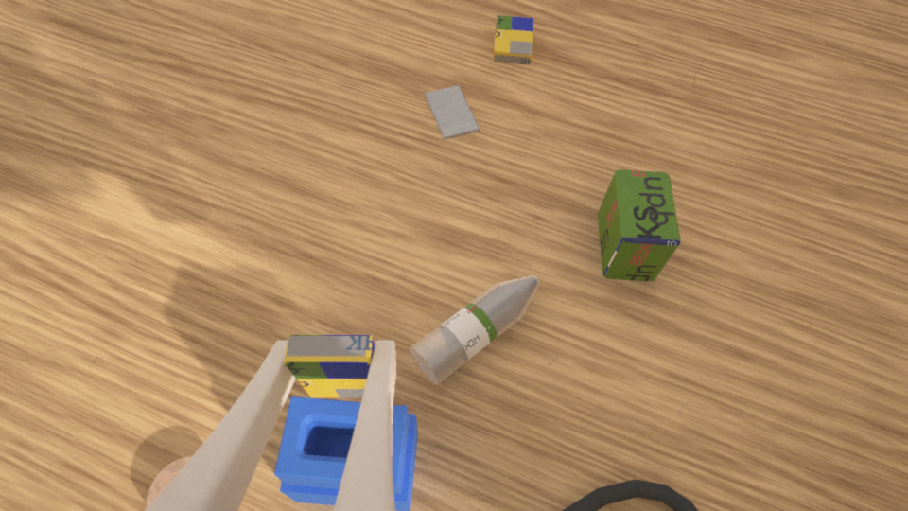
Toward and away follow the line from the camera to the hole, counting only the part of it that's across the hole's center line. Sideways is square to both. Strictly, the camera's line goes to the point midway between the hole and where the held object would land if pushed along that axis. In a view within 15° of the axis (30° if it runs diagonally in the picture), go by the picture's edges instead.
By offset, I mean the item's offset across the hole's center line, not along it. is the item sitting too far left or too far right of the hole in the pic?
too far right

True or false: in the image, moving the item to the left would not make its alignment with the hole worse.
True

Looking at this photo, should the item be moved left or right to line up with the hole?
It should be moved left.

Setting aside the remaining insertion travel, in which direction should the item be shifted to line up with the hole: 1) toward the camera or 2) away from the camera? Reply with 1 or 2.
1

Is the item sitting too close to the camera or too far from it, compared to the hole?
Too far

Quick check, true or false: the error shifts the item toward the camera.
False

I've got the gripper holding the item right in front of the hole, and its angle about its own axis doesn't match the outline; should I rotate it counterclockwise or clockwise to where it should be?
Rotate it 4° clockwise.

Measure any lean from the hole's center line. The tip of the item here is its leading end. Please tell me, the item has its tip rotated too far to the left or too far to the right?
Too far to the right.

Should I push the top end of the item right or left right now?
Right
